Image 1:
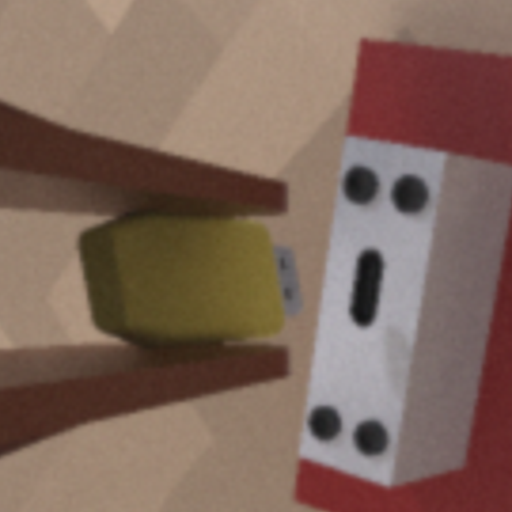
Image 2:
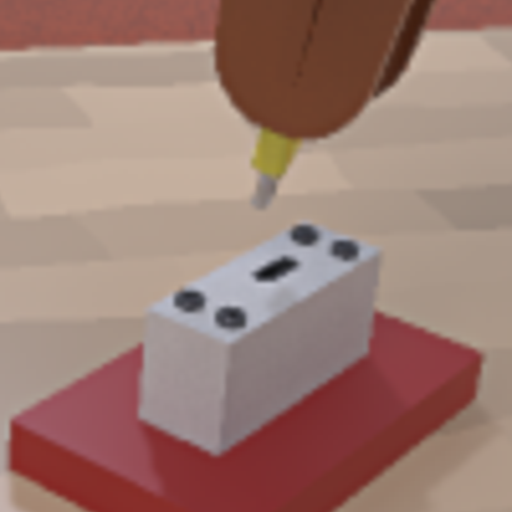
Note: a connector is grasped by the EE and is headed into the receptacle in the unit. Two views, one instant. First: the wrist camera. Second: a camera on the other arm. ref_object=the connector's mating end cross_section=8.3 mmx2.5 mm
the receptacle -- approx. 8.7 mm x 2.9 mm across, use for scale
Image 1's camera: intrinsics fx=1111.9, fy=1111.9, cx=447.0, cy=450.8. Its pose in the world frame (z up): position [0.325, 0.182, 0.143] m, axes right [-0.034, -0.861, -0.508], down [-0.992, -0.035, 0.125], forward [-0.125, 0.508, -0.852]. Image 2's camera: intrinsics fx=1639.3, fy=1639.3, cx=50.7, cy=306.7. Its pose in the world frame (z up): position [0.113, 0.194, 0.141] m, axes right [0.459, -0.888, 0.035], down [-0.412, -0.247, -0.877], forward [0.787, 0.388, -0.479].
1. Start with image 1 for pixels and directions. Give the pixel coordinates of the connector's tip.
(290, 280)
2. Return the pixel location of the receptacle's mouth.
(366, 288)
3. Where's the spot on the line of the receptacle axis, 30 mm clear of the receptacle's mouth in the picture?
(197, 287)
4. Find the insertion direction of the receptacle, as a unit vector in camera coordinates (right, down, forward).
[0.51, -0.12, 0.85]
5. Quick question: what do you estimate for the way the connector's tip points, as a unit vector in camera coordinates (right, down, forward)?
[0.37, -0.14, 0.92]
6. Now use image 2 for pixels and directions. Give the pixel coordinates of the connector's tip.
(263, 198)
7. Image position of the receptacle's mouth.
(276, 269)
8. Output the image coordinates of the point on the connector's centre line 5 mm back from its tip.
(271, 169)
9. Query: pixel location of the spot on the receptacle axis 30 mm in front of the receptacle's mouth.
(297, 83)
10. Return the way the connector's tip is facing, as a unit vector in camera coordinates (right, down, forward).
[-0.17, 0.82, 0.54]
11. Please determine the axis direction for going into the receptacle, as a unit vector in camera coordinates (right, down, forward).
[-0.04, 0.88, 0.48]
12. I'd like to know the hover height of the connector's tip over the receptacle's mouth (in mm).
11
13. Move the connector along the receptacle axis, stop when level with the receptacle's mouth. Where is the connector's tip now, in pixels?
(257, 261)
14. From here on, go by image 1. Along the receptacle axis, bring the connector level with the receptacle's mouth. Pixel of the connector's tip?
(343, 281)
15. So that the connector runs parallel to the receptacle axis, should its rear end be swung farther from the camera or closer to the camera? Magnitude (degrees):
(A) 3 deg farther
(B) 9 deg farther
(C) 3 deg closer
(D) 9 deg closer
B
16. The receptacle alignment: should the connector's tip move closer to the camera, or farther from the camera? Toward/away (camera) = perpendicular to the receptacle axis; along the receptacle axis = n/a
closer
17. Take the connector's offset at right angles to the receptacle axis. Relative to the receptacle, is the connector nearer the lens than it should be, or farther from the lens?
Farther
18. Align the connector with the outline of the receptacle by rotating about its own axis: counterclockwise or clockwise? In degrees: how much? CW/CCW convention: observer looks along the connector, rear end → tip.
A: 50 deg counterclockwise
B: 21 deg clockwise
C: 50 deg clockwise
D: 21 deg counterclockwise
B
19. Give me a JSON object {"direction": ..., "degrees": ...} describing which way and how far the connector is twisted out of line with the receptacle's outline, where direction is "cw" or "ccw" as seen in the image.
{"direction": "ccw", "degrees": 21}
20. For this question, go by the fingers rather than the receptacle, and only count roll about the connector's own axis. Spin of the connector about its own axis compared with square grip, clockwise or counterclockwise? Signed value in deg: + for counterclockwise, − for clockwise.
10
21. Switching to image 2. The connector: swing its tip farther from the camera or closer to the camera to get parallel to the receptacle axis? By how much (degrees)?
3 deg closer
